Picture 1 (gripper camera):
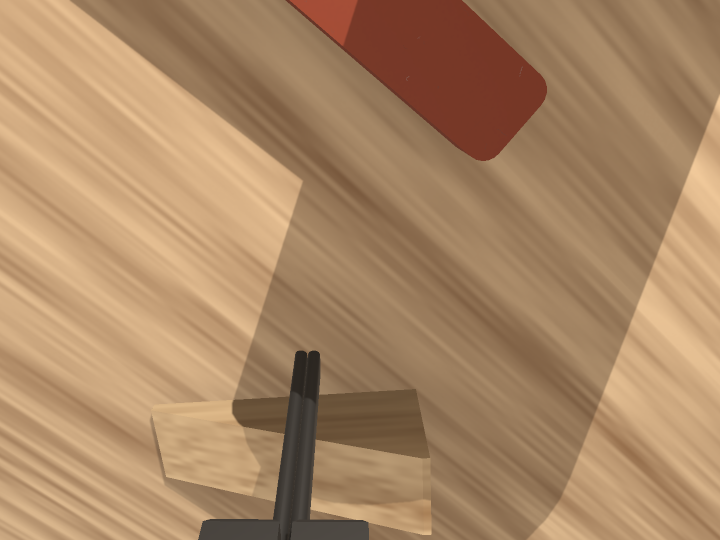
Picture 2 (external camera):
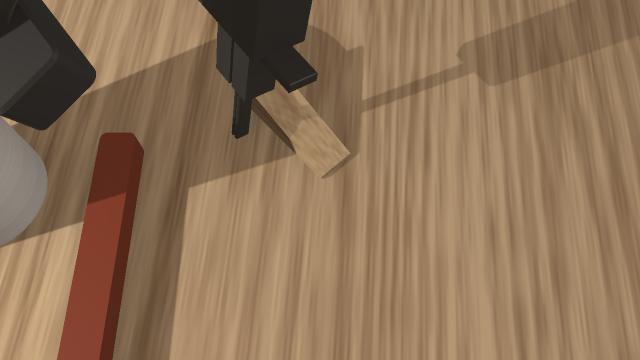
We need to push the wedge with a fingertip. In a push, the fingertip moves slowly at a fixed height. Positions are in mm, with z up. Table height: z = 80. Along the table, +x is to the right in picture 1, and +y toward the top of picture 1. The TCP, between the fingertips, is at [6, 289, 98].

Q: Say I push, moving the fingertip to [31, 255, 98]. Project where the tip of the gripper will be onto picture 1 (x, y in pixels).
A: [402, 469]

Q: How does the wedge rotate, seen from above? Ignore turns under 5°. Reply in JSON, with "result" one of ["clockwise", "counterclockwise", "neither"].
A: {"result": "clockwise"}

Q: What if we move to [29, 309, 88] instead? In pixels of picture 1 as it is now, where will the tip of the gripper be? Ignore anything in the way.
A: [395, 279]

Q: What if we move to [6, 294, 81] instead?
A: [312, 318]

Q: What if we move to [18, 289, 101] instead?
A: [354, 367]

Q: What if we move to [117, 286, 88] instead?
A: [708, 351]
